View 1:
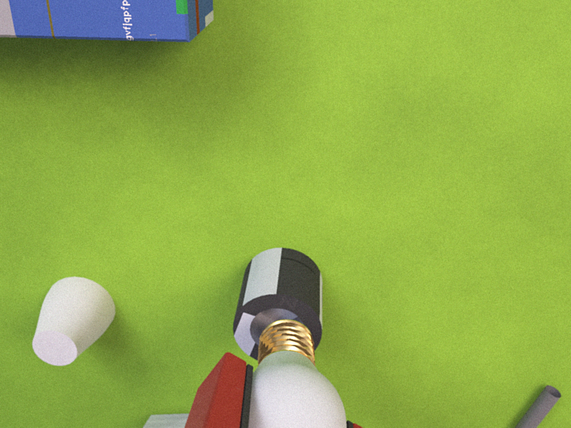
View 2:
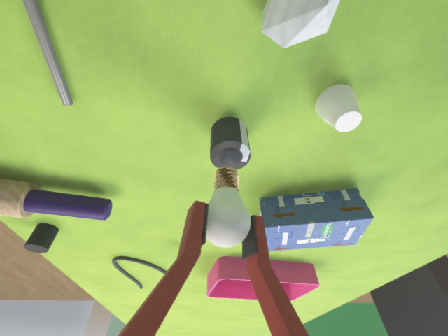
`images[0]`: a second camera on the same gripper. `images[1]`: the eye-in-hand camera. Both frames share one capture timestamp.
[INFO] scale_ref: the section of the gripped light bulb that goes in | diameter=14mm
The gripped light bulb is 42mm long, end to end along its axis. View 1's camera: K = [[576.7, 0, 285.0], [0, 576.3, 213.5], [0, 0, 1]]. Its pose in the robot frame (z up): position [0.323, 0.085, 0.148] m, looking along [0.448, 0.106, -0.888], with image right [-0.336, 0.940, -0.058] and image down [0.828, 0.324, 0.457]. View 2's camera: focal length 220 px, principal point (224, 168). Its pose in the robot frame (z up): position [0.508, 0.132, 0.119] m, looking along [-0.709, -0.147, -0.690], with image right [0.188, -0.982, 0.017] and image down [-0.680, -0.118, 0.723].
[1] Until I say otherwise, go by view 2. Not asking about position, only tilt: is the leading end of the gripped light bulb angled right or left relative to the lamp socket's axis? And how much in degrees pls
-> 3 deg right
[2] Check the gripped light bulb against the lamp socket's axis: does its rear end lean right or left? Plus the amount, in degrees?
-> 3 deg left
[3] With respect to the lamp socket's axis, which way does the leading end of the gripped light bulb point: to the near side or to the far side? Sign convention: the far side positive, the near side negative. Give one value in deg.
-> -6
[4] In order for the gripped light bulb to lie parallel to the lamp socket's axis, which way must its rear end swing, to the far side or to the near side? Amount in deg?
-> 6 deg to the near side
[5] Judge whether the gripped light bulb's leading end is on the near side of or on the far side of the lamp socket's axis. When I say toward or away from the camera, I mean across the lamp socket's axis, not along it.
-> far side
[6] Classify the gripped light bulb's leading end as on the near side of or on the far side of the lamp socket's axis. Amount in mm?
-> 4.4 mm to the far side
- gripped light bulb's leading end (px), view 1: (286, 341)
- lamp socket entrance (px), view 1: (277, 330)
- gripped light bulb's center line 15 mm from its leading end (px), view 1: (286, 378)
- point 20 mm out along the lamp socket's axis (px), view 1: (271, 383)
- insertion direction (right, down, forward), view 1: [0.06, -0.46, 0.89]
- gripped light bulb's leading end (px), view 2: (226, 173)
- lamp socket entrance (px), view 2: (230, 156)
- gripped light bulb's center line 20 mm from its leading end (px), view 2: (226, 204)
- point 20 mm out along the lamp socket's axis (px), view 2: (231, 182)
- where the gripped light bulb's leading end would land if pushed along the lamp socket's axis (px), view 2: (226, 162)
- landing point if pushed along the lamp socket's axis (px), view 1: (288, 319)
